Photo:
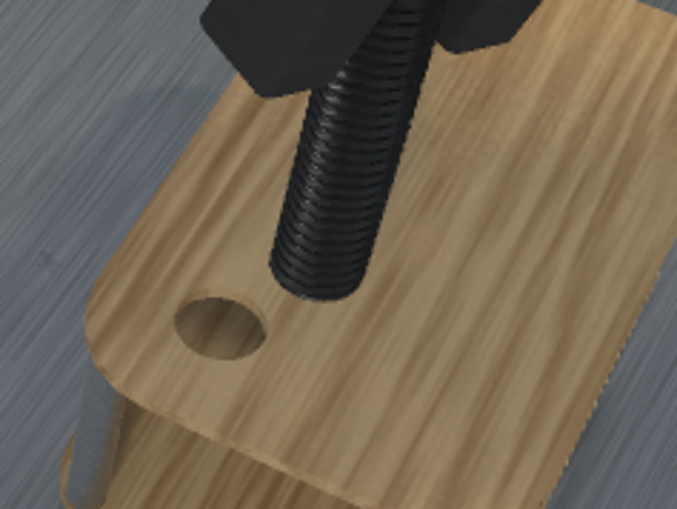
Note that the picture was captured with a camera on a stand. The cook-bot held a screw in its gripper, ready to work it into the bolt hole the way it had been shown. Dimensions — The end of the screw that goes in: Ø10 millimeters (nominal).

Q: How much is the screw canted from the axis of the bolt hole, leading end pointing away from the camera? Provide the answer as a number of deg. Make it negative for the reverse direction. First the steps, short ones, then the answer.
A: Leading end at (316, 269)
30 mm back along its center line: (375, 53)
If it were straight, that would be at (375, 62)
The difference has a component of 8.9 px away from the camera
At about 7.5 px/mm, that's 8.9 / 7.5 = 1.2 mm
Its upper end leans asin(1.2 / 30) = 2° that way, so its leading end points toward the camera
Answer: -2

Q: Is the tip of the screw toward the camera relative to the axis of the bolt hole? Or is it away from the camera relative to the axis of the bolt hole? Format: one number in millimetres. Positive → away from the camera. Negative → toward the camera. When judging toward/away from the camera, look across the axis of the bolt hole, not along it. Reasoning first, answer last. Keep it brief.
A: Leading end at (316, 269), bolt hole at (220, 323)
Gap along the axis ≈ 16.1 mm
Pushed straight in, it lands at (289, 363)
Its miss has a component of 22.1 px toward the camera
Scale that way ≈ 7.03 px/mm
Offset = 22.1 / 7.03 = 3.1 mm
Answer: -3.1
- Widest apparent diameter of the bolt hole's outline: 94 px
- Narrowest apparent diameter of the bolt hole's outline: 71 px
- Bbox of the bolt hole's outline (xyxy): [174, 288, 267, 360]
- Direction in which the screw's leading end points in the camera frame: [0.01, 0.63, 0.78]
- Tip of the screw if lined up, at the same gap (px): (243, 228)
